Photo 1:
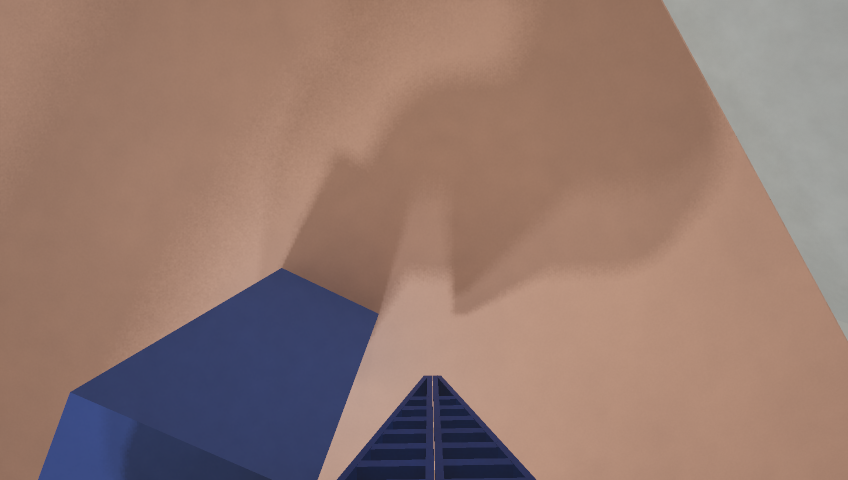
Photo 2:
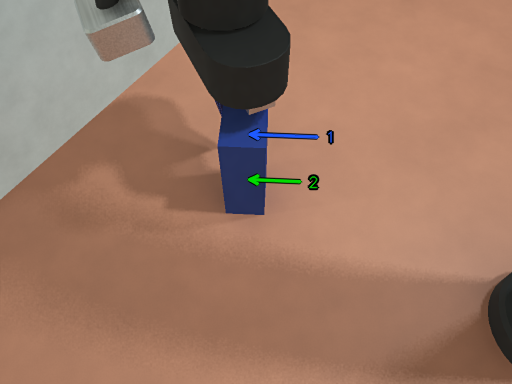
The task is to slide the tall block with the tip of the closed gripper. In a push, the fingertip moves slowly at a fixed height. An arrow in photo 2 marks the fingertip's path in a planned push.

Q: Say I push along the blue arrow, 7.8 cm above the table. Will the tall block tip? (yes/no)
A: yes

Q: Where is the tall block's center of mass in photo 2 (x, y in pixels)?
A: (245, 161)
